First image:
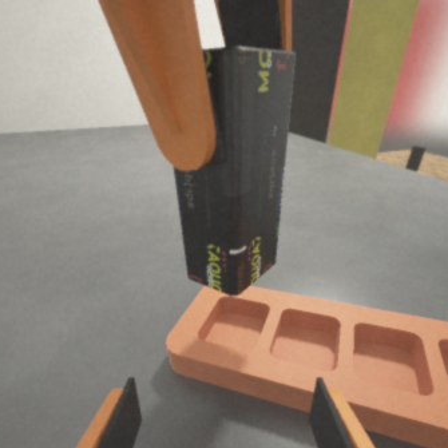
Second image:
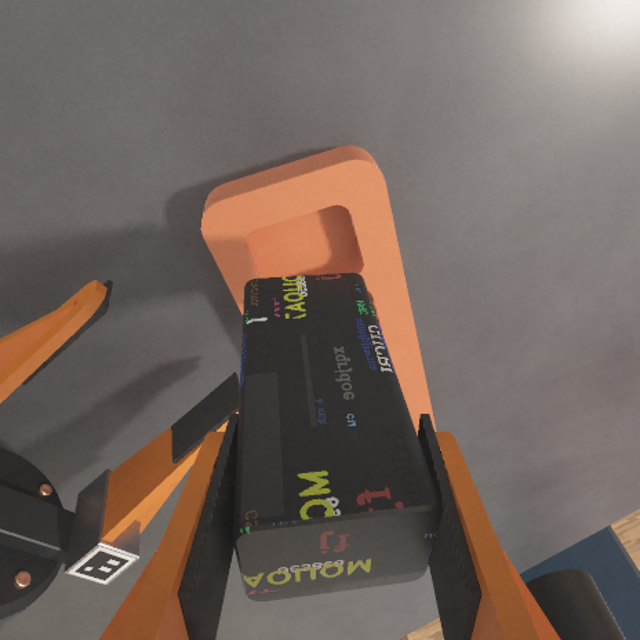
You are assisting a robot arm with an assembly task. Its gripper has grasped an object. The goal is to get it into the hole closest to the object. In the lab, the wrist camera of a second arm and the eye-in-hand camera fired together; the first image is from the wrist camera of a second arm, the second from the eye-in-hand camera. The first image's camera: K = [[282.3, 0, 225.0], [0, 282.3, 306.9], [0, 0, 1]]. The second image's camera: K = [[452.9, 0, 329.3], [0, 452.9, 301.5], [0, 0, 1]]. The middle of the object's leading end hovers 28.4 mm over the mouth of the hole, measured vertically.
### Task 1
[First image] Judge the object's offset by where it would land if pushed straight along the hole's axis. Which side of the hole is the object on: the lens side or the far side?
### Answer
the lens side

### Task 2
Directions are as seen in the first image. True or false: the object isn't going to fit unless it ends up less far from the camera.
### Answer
False

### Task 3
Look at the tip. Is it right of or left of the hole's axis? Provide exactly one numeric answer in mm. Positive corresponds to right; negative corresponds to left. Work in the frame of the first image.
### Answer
-0.8

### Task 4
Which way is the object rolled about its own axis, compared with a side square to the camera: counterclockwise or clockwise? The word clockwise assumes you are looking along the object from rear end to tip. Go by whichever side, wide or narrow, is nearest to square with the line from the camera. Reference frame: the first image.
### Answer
Clockwise

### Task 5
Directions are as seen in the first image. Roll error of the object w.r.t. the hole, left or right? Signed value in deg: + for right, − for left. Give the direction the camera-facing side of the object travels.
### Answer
-16

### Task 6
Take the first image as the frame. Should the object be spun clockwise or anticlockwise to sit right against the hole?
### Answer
anticlockwise

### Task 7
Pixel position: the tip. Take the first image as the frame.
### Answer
(233, 269)

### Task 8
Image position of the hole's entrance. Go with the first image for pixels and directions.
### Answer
(235, 320)

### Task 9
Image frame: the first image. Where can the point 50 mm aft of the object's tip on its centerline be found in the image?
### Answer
(231, 113)

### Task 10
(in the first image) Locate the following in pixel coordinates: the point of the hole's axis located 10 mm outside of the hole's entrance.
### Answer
(235, 303)

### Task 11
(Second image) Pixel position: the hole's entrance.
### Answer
(306, 254)

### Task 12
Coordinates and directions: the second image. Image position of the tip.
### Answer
(305, 312)

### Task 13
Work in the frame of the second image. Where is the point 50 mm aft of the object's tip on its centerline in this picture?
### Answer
(329, 485)

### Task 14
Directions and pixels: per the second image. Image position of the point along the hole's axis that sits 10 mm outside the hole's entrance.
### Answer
(309, 271)

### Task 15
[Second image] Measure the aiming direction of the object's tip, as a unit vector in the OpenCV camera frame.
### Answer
[-0.13, -0.58, 0.80]

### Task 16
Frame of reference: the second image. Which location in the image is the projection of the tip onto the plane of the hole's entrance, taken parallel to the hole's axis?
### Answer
(298, 257)

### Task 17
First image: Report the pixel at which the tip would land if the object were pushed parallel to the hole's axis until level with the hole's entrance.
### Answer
(233, 324)
